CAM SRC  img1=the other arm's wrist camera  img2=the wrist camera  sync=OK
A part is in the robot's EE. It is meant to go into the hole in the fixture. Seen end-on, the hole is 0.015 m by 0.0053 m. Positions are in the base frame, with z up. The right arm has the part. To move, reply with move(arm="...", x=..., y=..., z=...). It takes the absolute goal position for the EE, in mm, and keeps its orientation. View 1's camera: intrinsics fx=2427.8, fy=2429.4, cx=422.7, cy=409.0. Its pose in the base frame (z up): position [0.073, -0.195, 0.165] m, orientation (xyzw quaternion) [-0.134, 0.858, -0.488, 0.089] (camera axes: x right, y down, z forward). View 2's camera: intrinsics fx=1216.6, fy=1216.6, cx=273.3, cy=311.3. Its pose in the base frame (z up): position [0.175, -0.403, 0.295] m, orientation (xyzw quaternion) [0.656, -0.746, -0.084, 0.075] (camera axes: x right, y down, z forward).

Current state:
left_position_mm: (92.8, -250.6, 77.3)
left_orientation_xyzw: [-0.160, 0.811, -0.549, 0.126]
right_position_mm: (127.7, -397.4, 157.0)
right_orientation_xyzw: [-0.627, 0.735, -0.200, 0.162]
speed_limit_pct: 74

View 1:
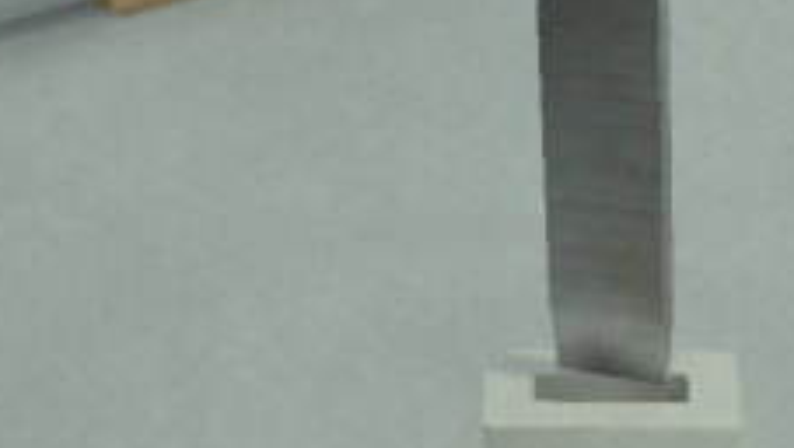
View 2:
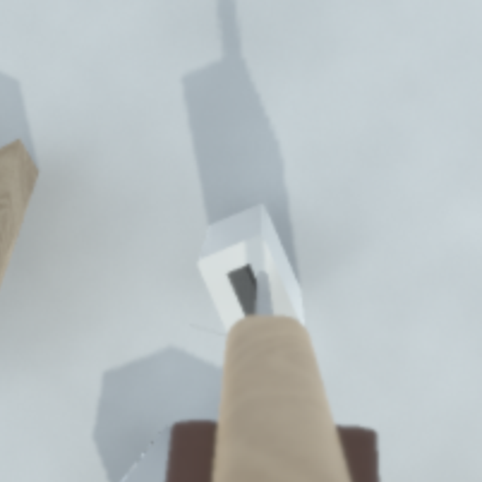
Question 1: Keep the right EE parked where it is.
move(arm="right", x=127.7, y=-397.4, z=157.0)
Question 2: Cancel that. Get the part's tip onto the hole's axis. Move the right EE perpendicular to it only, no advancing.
move(arm="right", x=127.4, y=-395.4, z=157.0)
